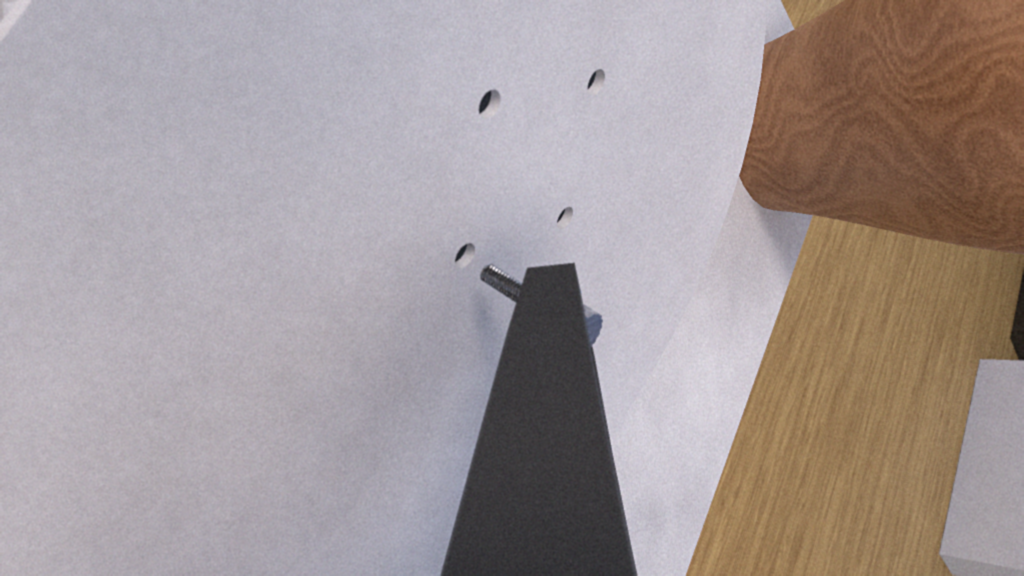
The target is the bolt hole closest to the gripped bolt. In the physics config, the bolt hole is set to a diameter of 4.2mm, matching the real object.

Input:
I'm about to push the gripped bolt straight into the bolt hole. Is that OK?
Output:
Yes. It's lined up and straight, so slide it straight in.
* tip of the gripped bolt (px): (486, 271)
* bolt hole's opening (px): (465, 255)
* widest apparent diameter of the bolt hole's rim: 28 px
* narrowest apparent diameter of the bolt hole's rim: 16 px
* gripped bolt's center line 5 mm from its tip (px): (510, 287)
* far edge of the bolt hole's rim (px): (471, 259)
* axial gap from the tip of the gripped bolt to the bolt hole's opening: 4.5 mm
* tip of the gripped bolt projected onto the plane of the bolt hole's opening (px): (465, 258)
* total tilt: 0°
